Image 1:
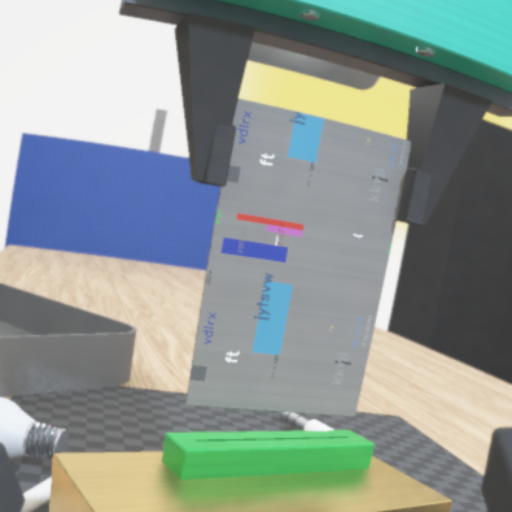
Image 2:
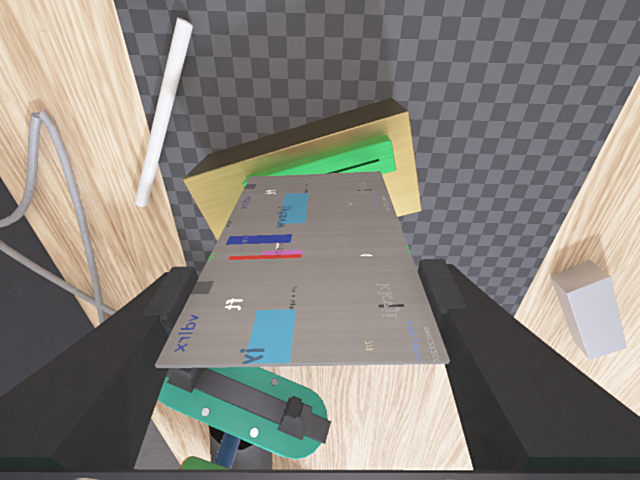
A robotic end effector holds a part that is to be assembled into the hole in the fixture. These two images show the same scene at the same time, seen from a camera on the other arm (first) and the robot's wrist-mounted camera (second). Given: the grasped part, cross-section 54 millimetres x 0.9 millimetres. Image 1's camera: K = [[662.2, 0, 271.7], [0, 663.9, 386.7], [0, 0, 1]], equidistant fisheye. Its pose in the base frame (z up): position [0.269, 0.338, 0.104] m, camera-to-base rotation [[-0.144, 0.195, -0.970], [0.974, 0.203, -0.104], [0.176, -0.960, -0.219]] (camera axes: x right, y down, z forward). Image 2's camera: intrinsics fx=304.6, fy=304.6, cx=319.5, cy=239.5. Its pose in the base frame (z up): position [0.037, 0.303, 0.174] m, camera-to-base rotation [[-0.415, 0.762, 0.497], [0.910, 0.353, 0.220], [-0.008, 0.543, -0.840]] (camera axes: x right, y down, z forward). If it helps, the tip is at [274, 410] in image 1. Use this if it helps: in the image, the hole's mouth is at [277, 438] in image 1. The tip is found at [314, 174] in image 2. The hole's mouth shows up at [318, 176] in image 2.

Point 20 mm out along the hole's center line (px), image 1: [289, 373]
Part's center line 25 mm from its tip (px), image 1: [289, 329]
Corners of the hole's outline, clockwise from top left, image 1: [197, 439], [343, 436], [346, 437], [199, 441]
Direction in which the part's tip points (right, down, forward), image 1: [-0.18, 0.95, 0.26]
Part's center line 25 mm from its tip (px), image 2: [312, 204]
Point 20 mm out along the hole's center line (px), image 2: [317, 196]
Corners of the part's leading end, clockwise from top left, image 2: [253, 176], [377, 171], [377, 173], [253, 178]
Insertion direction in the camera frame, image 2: [0.01, -0.54, 0.84]
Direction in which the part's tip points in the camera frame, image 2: [0.02, -0.58, 0.82]
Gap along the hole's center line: 7 mm
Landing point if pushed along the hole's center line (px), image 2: [315, 168]
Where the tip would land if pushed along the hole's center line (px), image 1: [269, 434]

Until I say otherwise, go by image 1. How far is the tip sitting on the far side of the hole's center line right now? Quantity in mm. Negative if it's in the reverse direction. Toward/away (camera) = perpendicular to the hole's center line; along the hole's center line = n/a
3

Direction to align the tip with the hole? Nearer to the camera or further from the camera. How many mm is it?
3 mm nearer

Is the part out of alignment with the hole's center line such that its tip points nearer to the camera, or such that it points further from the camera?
Further

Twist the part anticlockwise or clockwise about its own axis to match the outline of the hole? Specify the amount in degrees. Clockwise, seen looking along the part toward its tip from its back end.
13.4° anticlockwise

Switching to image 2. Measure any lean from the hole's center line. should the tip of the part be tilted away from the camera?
yes

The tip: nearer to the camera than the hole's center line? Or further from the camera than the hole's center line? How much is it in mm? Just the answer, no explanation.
4 mm nearer

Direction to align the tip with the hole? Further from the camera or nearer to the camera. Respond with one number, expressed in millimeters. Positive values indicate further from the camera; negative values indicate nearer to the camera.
4
